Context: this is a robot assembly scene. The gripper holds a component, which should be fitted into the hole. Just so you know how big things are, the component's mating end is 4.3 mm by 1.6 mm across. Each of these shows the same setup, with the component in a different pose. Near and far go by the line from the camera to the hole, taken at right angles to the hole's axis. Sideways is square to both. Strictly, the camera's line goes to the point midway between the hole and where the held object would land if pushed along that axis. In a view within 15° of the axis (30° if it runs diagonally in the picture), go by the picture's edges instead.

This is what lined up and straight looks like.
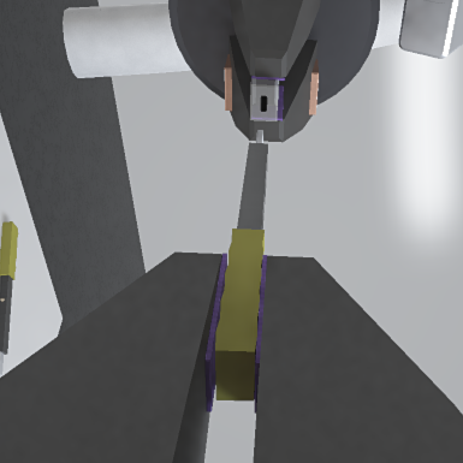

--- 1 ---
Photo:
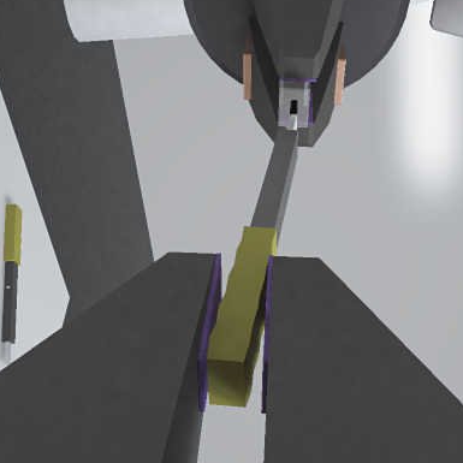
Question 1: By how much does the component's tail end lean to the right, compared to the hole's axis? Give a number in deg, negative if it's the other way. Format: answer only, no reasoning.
-6
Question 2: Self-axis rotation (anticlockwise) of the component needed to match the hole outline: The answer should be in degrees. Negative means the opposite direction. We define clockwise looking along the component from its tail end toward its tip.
-2
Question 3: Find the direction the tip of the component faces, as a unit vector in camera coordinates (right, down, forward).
[0.10, -0.59, 0.80]
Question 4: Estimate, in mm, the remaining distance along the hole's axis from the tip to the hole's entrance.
8 mm

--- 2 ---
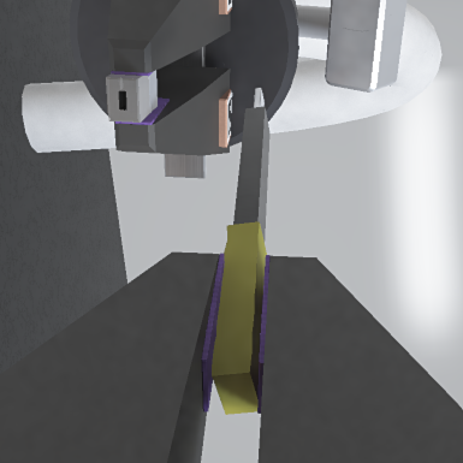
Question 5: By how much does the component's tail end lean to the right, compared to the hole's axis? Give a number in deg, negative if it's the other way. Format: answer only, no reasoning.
0
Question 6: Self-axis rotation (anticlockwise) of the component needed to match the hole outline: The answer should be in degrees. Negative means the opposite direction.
-11
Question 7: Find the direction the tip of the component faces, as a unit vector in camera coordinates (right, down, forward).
[-0.01, -0.67, 0.74]
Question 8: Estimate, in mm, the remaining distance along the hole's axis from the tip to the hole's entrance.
1 mm

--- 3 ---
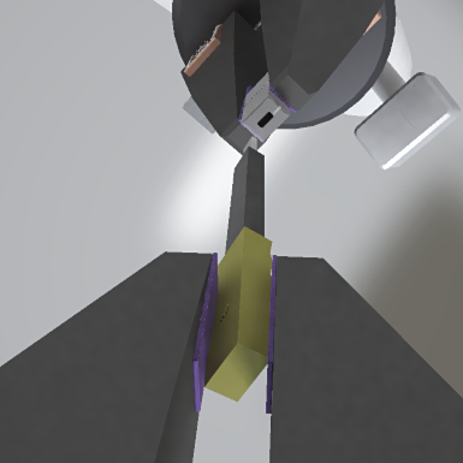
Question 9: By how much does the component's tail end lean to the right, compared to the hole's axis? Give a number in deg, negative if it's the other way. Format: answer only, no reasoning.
+2
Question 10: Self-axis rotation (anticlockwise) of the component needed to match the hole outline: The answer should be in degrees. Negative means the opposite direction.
-11
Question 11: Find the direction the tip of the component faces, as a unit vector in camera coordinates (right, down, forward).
[-0.05, -0.51, 0.86]
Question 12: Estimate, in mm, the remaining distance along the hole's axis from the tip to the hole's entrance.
8 mm

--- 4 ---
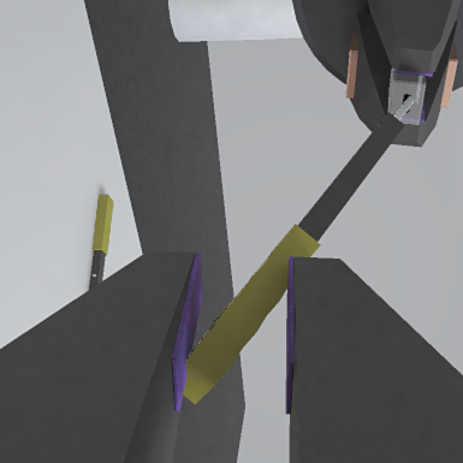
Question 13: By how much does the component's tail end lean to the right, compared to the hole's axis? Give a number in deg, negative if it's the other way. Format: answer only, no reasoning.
-21
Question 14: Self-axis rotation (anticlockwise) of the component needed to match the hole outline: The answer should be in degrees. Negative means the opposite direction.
+30
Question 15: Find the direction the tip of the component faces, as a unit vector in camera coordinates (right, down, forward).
[0.46, -0.62, 0.64]
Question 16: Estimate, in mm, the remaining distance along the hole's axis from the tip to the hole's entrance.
6 mm

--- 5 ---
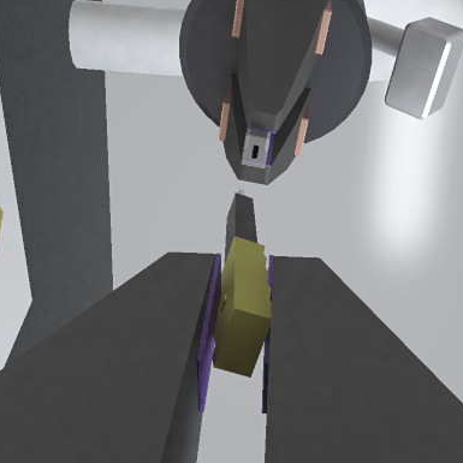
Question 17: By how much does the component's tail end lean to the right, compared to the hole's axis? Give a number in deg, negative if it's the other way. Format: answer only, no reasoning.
+3
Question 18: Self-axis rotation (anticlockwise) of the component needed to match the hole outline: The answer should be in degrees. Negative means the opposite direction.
+9
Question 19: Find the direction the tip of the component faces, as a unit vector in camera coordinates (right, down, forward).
[-0.10, -0.32, 0.94]
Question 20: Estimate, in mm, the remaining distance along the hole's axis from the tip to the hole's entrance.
43 mm

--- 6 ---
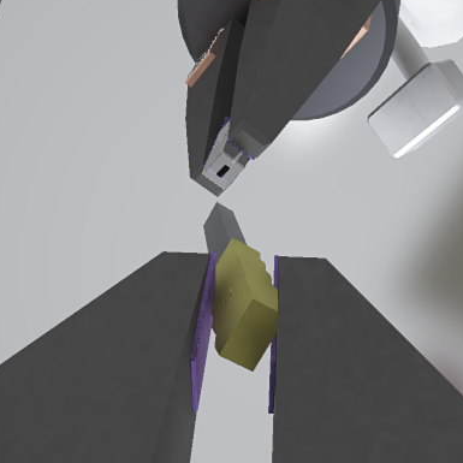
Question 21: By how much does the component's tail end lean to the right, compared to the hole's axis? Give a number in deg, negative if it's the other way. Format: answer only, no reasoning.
+7
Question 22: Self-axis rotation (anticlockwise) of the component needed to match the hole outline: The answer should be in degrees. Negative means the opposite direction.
-7
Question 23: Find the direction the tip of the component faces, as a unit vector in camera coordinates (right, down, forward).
[-0.18, -0.27, 0.94]
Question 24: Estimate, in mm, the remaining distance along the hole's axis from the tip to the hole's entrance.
17 mm

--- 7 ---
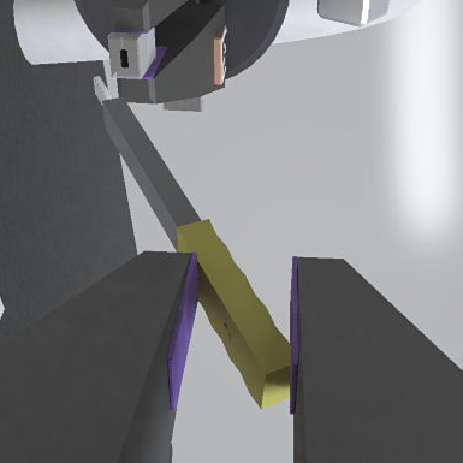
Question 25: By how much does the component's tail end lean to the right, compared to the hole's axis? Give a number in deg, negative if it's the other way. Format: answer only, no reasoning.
+28
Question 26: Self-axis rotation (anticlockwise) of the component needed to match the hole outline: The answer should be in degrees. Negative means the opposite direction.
0
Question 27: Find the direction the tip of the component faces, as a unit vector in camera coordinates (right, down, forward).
[-0.48, -0.66, 0.58]
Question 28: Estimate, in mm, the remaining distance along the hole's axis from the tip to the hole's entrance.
27 mm
